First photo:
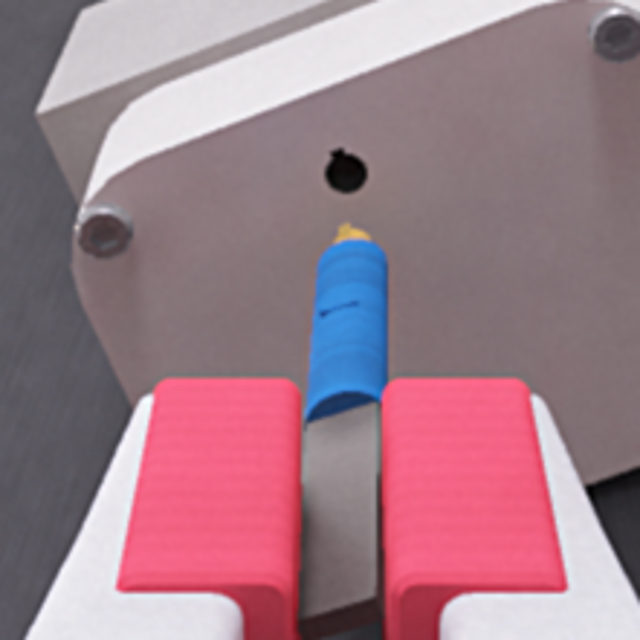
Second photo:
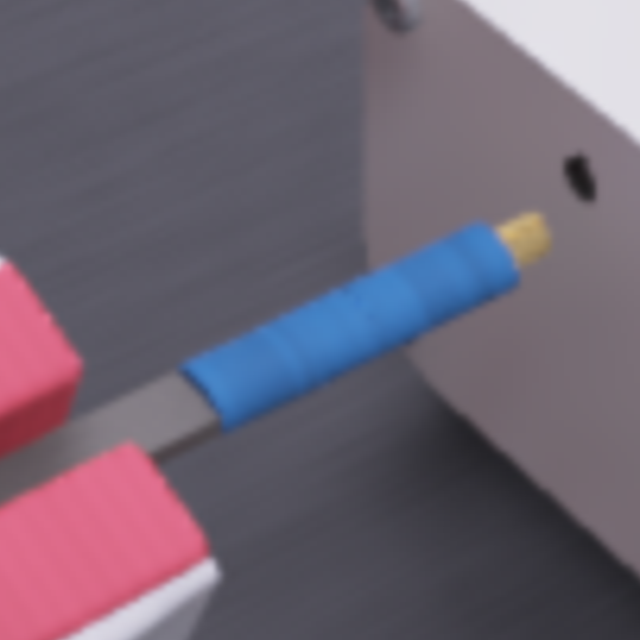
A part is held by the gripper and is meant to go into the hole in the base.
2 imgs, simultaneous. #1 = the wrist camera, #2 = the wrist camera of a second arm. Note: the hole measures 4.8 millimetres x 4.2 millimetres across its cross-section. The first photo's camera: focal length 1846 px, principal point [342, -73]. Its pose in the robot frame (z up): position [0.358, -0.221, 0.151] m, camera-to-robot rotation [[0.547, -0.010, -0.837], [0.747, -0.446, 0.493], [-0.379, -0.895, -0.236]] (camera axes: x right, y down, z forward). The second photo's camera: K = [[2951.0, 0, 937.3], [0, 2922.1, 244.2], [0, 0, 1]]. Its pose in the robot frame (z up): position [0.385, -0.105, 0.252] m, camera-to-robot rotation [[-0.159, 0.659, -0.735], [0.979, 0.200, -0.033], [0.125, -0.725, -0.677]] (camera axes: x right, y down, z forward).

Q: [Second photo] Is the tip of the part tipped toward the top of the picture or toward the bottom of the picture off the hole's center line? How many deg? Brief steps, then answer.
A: Tip at [537, 234]
30 mm back along its center line: [231, 386]
If it were straight, that would be at [237, 392]
The difference has a component of 8.0 px toward the top of the picture
At about 12.73 px/mm, that's 8.0 / 12.73 = 0.6 mm
Its tail end leans asin(0.6 / 30) = 1° that way, so its tip points toward the bottom of the picture
Final answer: down, 1°

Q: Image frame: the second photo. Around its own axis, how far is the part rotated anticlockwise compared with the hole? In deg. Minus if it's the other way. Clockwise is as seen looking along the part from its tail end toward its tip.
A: -2

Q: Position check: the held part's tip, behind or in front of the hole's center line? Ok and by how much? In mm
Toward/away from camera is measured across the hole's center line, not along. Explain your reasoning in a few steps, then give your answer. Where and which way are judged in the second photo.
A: The second photo: tip at [537, 234], hole at [580, 179]
The first photo: tip at [353, 246], hole at [346, 173]
Let g be the gap along the axis, d the offset away from the second photo's camera, and s the offset downward in the second photo
s ≈ 2.5 mm
In the second photo it looks 5.3 mm out along the axis: 0.87 g + 0.5 d = 5.3
In the first photo it looks 7.0 mm out along the axis: 0.38 g + 0.88 d + 0.28 s = 7.0
Solving: g = 2.6 mm, d = 6.0 mm
Final answer: behind, 6.0 mm

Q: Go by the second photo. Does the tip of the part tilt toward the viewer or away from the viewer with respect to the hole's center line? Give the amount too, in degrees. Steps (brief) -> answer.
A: Tip at [537, 234]
30 mm back along its center line: [231, 386]
If it were straight, that would be at [237, 392]
The difference has a component of 2.1 px away from the viewer
At about 4.92 px/mm, that's 2.1 / 4.92 = 0.4 mm
Its tail end leans asin(0.4 / 30) = 1° that way, so its tip points toward the viewer
Final answer: toward, 1°

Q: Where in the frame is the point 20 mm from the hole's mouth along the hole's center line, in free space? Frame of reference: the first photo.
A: [347, 261]

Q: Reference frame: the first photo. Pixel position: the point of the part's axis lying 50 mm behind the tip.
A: [342, 548]

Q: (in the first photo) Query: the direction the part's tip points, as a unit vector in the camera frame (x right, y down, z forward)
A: [0.02, -0.26, 0.97]

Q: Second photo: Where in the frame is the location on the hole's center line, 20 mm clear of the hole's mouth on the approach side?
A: [384, 280]

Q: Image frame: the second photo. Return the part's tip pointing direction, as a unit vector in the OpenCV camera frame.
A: [0.72, -0.40, 0.56]

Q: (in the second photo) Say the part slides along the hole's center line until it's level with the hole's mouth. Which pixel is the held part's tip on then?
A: [563, 221]

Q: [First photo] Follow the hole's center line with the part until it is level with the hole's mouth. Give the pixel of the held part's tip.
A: [352, 234]

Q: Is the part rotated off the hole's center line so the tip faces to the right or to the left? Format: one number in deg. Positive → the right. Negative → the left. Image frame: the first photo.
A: 1

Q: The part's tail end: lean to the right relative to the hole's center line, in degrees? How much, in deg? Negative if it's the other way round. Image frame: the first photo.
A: -1

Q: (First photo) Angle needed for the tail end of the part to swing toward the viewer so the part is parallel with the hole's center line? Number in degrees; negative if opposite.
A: 0
